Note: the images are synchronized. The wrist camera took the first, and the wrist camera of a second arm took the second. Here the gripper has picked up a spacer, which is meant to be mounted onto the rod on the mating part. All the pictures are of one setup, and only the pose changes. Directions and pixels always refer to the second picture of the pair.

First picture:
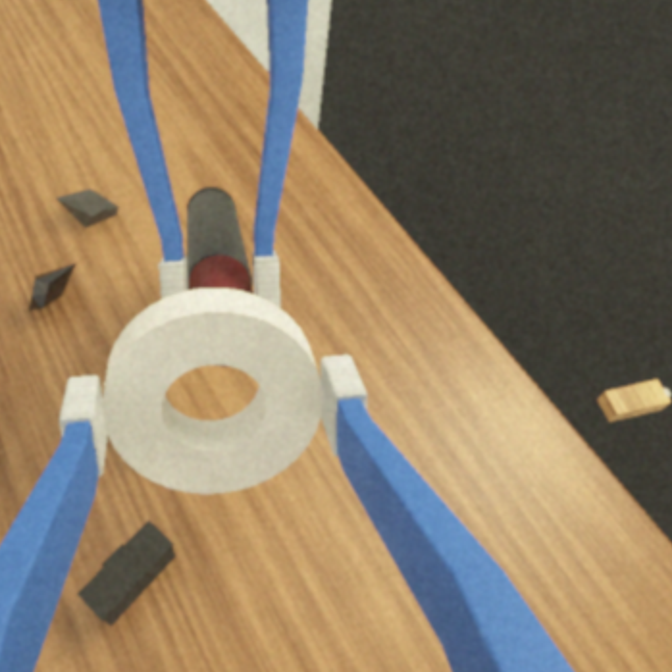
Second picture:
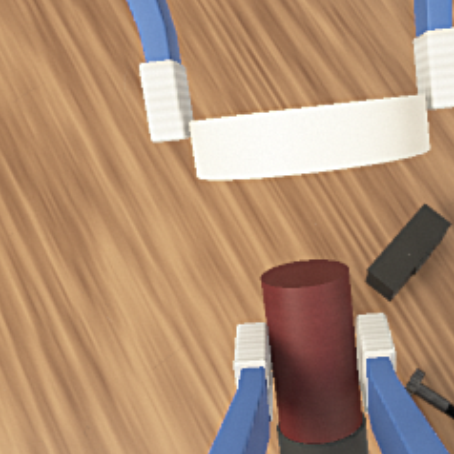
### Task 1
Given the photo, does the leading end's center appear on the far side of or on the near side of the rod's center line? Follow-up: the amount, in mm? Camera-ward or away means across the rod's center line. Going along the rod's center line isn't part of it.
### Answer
far side, 0.9 mm
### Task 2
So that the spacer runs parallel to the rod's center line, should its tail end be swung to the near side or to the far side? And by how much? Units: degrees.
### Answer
near side, 4.4°
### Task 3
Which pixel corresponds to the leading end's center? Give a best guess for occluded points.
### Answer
(314, 162)
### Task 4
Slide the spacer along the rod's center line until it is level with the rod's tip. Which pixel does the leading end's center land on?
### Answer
(324, 269)

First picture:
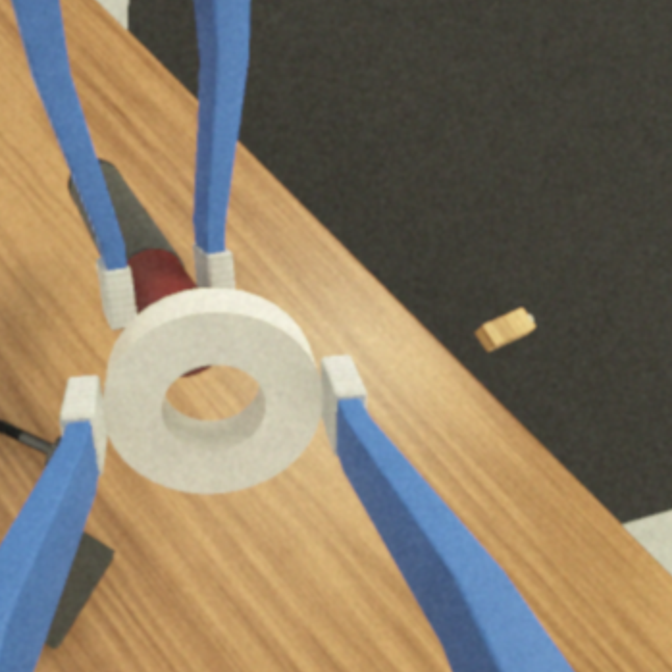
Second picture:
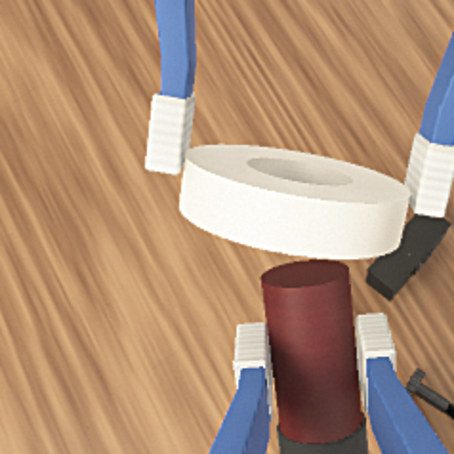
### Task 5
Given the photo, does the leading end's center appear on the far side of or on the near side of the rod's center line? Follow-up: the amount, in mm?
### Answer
far side, 5.0 mm
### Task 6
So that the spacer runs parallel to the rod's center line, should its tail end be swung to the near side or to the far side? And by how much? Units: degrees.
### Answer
far side, 2.4°
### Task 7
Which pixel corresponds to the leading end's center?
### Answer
(291, 220)
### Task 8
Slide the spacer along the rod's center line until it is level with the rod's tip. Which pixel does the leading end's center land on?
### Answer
(296, 267)
